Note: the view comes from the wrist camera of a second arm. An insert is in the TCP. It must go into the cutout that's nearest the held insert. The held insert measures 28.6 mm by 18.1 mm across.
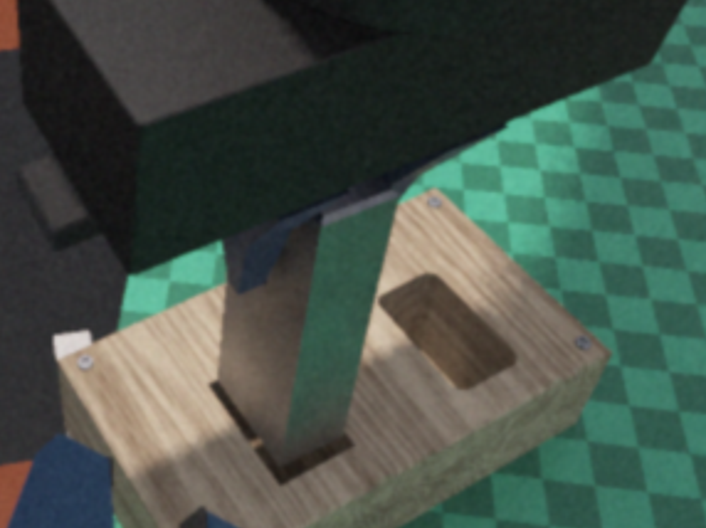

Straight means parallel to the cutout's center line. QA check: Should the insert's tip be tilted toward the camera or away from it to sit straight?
The tip should be tilted 3.0° away from the camera.
